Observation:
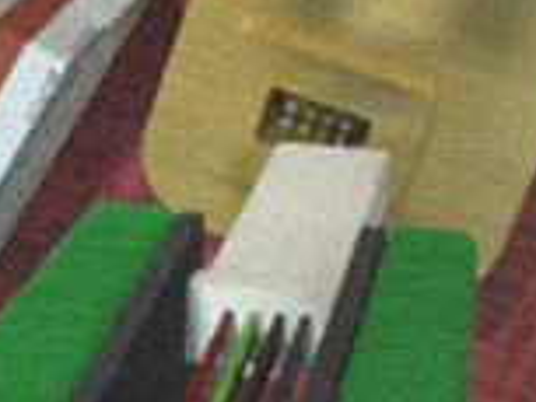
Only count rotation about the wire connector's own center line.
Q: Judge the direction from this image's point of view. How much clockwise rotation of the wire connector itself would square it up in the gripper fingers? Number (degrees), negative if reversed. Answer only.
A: 0
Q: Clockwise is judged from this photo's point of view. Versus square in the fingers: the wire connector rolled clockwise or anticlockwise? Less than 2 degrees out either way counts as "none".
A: none
